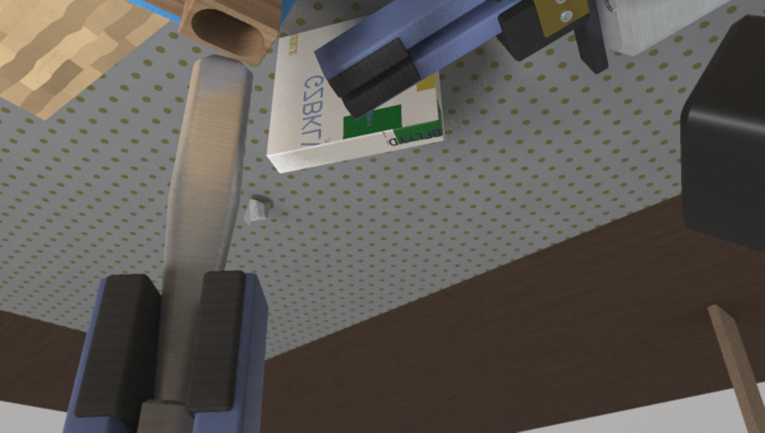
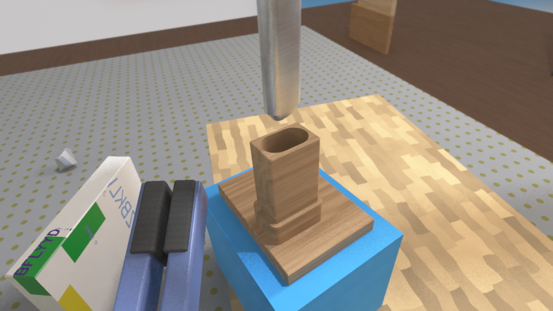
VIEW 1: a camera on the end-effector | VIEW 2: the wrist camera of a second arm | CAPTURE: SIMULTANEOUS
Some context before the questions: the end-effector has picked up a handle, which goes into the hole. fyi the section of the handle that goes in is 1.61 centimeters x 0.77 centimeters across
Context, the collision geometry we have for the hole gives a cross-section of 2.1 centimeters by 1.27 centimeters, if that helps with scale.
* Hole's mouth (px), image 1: [228, 33]
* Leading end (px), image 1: [225, 63]
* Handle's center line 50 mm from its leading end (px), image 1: [202, 211]
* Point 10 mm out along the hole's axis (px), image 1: [224, 58]
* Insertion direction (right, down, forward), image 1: [-0.02, -0.85, 0.53]
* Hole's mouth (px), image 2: [284, 139]
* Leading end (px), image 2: [282, 114]
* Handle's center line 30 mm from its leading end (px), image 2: [280, 34]
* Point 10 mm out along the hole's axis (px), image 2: [283, 118]
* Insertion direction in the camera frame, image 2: [0.06, 0.79, 0.61]
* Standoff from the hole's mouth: 11.6 mm
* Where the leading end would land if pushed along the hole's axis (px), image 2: [283, 140]
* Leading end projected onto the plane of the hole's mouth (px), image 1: [230, 34]
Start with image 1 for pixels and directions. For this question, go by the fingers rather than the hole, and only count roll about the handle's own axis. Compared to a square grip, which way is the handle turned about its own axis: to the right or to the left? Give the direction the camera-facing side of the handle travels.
Right
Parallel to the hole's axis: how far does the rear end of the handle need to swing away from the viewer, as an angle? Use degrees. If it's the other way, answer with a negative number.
2
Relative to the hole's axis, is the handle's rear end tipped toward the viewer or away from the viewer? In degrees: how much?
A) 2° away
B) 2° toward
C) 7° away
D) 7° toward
B
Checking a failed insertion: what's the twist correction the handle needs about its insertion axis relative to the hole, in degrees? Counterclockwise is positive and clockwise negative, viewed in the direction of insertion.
-14°
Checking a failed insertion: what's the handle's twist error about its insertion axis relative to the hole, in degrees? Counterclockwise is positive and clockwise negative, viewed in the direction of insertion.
14°
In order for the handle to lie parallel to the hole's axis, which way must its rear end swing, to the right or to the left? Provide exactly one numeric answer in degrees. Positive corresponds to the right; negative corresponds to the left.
-1
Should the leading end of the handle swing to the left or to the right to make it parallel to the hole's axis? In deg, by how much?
Right, 1°
